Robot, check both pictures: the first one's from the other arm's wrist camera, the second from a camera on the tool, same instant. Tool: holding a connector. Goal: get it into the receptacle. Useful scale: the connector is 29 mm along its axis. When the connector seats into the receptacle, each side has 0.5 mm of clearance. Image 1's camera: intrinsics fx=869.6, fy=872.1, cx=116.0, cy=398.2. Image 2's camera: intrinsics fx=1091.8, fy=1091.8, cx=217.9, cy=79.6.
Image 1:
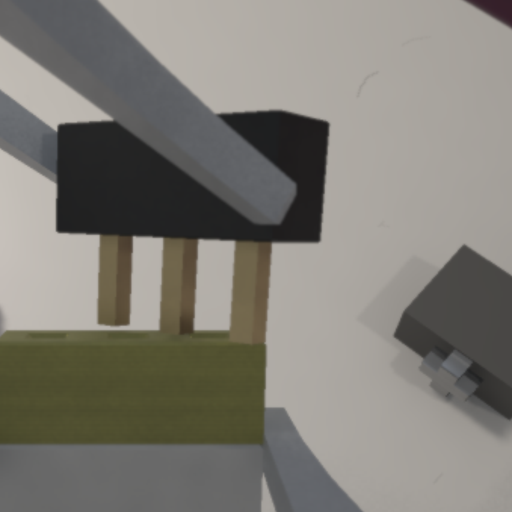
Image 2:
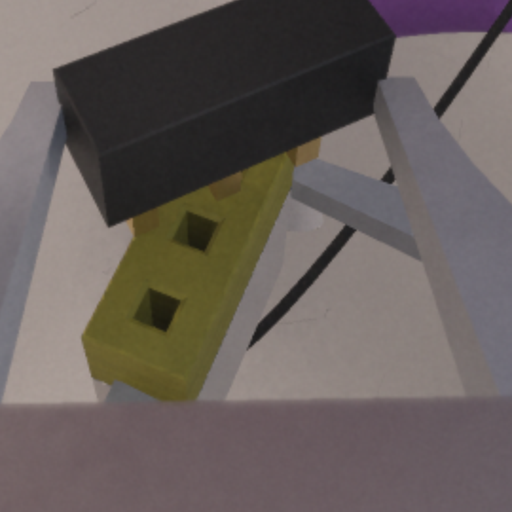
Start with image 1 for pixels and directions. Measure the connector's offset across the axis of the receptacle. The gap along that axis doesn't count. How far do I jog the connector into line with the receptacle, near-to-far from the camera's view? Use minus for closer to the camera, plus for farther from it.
+0.6 mm

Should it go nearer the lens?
No

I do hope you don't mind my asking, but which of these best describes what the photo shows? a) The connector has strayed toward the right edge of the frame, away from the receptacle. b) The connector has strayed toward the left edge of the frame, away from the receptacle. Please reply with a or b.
a

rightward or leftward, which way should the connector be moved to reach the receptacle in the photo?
leftward

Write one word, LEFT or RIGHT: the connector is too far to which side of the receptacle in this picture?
RIGHT

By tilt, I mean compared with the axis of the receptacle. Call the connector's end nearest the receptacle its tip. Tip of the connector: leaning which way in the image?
Left

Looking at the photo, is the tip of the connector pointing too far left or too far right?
It's pointing too far left.

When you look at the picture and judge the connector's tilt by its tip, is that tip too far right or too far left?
The tip is too far left.
